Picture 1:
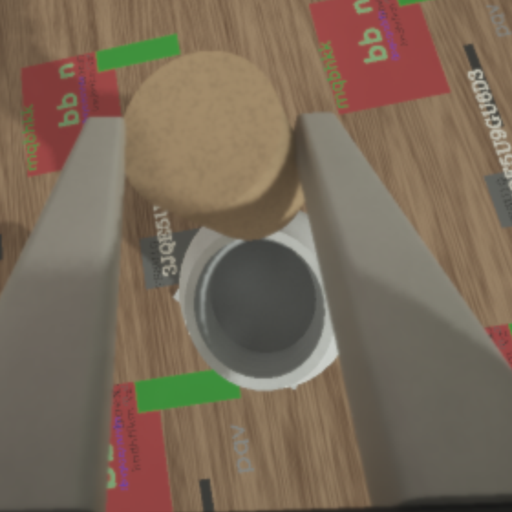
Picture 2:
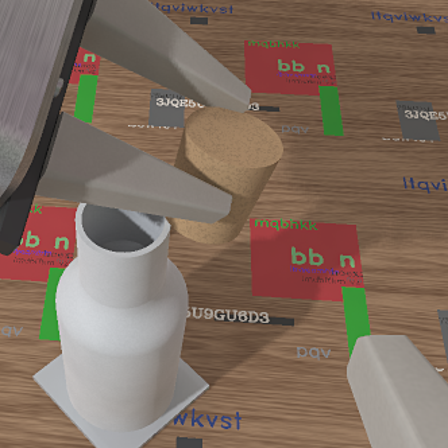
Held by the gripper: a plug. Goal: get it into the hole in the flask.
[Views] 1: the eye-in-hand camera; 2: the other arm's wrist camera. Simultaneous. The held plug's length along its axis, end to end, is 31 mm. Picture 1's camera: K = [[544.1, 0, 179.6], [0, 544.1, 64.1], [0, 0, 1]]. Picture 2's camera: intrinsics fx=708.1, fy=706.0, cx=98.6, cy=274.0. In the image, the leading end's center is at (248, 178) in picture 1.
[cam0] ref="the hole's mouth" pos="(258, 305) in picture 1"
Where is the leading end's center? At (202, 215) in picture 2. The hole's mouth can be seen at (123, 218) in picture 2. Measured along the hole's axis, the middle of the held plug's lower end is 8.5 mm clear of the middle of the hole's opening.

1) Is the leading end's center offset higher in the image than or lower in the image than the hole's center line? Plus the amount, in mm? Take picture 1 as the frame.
Higher, 25.8 mm
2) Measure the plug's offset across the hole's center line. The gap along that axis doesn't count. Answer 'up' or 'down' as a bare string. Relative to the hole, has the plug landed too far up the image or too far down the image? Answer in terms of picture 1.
up
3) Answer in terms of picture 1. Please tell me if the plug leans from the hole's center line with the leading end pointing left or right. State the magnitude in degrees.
Right, 13°
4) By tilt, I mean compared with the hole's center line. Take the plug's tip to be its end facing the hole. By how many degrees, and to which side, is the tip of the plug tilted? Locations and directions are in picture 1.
13° to the right
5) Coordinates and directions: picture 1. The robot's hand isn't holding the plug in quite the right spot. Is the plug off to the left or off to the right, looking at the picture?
It's off to the left.
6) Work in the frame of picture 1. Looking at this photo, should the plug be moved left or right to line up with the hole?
It should be moved right.
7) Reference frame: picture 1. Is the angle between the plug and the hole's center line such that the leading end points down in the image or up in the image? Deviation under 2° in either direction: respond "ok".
Down
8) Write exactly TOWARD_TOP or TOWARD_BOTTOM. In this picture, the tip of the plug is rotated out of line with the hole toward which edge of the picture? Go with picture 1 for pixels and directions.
TOWARD_BOTTOM
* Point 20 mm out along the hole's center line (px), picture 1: (254, 315)
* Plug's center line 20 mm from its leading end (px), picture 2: (222, 166)
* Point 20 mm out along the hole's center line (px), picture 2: (123, 178)
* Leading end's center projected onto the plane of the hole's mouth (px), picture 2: (199, 232)
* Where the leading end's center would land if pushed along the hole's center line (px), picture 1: (250, 183)
